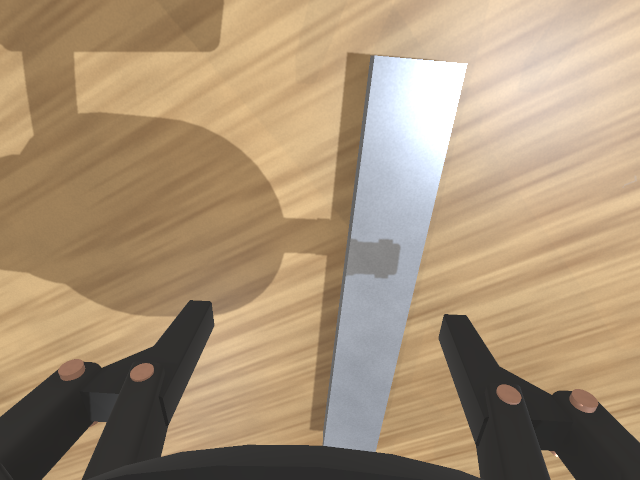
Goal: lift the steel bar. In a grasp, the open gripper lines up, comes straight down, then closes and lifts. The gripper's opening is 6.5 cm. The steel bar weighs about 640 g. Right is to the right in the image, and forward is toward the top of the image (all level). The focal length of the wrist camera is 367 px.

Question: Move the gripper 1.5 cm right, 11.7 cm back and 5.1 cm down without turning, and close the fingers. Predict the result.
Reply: It swings in the fingers, since they grip too far from its center of mass.
